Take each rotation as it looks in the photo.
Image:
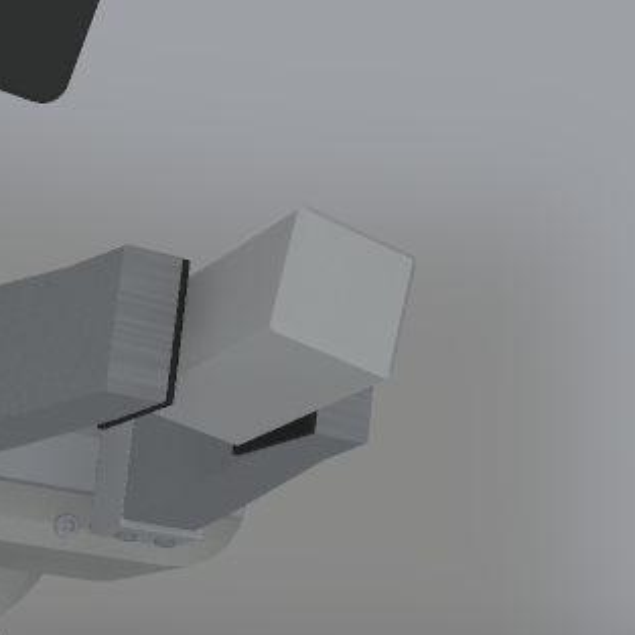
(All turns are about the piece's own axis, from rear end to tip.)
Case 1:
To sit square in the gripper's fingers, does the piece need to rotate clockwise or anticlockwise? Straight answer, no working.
Anticlockwise
